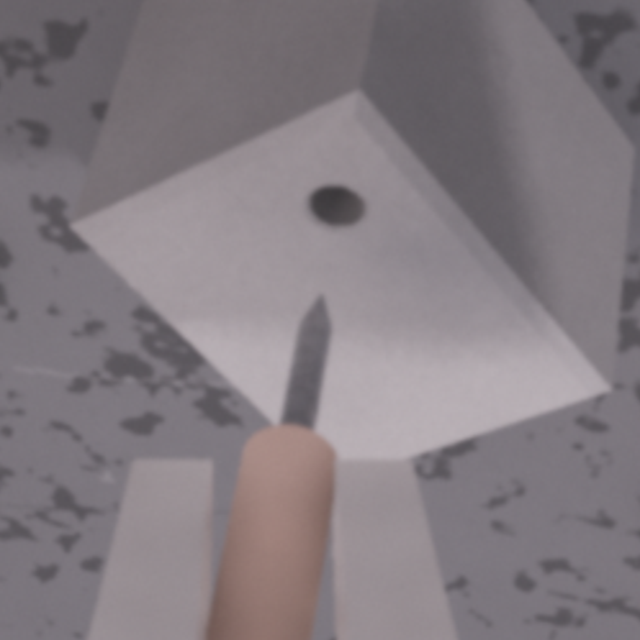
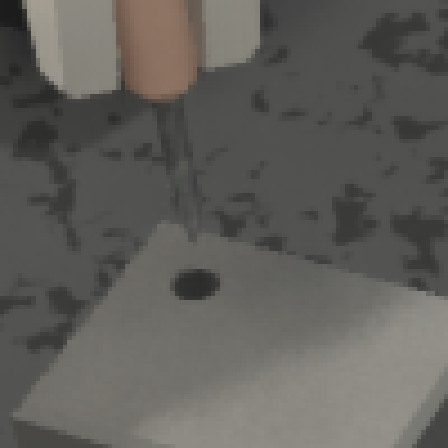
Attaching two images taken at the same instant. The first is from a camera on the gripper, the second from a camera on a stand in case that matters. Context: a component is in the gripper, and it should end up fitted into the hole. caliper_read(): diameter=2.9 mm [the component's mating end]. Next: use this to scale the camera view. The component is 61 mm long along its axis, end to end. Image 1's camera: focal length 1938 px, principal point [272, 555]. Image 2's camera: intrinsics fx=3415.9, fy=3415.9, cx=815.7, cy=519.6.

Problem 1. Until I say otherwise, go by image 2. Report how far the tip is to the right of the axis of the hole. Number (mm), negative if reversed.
0.7
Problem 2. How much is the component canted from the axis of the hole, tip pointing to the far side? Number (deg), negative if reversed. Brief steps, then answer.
Tip at [195, 242]
20 mm back along its center line: [161, 76]
If it were straight, that would be at [166, 93]
The difference has a component of 18.9 px to the far side
At about 6.42 px/mm, that's 18.9 / 6.42 = 2.9 mm
Its tail end leans asin(2.9 / 20) = 8° that way, so its tip points to the near side
Answer: -8
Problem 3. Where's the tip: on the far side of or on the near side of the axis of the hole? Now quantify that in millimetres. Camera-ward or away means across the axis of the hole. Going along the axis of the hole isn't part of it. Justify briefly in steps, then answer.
Image 2: tip at [195, 242], hole at [195, 282]
Image 1: tip at [321, 296], hole at [336, 209]
Let g be the gap along the axis, d the offset away from image 2's camera, and s the offset to the right in image 2
s ≈ 0.7 mm
In image 2 it looks 4.0 mm out along the axis: 0.74 g + 0.67 d = 4.0
In image 1 it looks 7.2 mm out along the axis: 0.7 g - 0.7 d + 0.12 s = 7.2
Solving: g = 7.7 mm, d = -2.5 mm
Answer: Near side, 2.5 mm
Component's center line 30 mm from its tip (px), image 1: [273, 554]
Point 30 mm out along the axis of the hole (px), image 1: [276, 488]
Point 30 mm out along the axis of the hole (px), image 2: [152, 60]
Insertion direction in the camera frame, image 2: [0.01, 0.68, 0.73]
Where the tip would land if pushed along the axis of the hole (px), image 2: [205, 296]
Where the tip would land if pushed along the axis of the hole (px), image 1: [335, 231]
